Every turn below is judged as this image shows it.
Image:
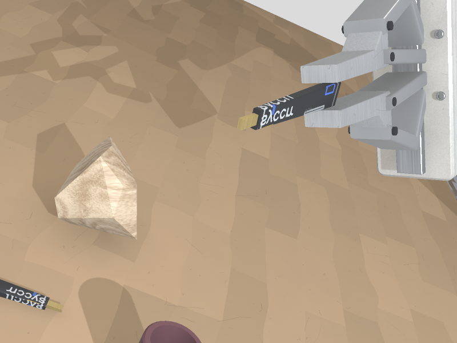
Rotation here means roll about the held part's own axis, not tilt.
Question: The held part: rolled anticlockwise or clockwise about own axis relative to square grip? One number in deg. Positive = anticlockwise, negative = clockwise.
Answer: -21
